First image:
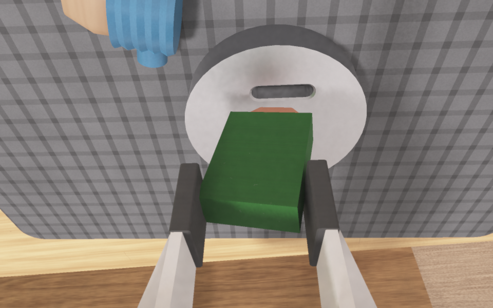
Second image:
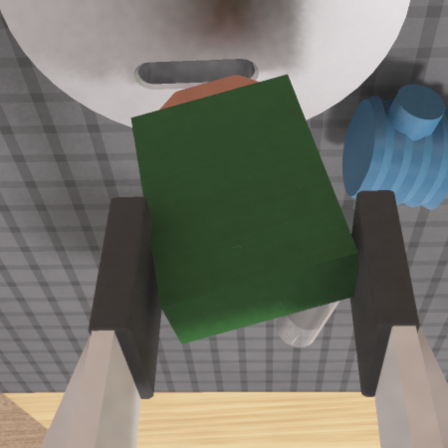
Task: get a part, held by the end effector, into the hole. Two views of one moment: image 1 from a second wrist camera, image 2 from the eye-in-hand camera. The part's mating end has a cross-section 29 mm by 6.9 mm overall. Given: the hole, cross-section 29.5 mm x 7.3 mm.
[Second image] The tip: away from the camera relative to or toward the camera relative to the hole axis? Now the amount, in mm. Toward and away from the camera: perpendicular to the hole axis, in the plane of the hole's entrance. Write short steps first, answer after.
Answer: The second image: tip at [207, 89], hole at [196, 74]
The first image: tip at [275, 110], hole at [282, 92]
Let g be the gap along the axis, d the offset away from the second image's camera, and s the offset to the right in the second image
s ≈ 3.0 mm
In the second image it looks 3.2 mm out along the axis: 0.68 g + 0.73 d - 0.01 s = 3.2
In the first image it looks 7.8 mm out along the axis: 0.59 g - 0.78 d - 0.2 s = 7.8
Solving: g = 9.0 mm, d = -4.0 mm
So: toward, 4.0 mm
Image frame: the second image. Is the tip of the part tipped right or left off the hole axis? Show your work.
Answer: Tip at [207, 89]
50 mm back along its center line: [255, 263]
If it were straight, that would be at [198, 272]
The difference has a component of 55.8 px right
At about 5.23 px/mm, that's 55.8 / 5.23 = 10.7 mm
Its rear end leans asin(10.7 / 50) = 12° that way, so its tip points left
So: left
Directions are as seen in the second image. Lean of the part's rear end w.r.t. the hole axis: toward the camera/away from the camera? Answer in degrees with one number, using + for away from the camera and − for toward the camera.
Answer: -2
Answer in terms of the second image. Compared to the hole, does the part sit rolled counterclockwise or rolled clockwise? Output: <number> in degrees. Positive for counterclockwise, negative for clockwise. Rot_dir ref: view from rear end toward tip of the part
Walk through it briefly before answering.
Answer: Across its tip, its midline runs from [172, 99] to [242, 79]
Matched to the hole, that would run from [171, 96] to [243, 82]
So it's rolled about 7° counterclockwise
So: 7
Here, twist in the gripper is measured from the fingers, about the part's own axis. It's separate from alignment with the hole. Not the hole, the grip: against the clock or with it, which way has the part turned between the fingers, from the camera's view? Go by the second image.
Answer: against
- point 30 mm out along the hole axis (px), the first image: [287, 136]
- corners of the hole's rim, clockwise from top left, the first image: [251, 87], [314, 85], [312, 98], [252, 100]
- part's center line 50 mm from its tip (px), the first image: [252, 197]
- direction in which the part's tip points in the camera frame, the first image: [0.23, -0.72, 0.66]
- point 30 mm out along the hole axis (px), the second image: [190, 167]
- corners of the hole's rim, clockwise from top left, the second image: [136, 65], [253, 61], [254, 83], [141, 87]
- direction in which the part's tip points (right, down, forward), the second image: [-0.20, -0.75, 0.63]
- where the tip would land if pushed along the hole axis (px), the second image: [208, 63]
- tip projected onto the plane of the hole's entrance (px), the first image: [275, 99]
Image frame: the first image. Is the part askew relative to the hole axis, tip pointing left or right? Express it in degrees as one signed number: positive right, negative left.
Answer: 13
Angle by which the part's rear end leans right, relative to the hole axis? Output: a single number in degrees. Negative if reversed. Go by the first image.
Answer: -13
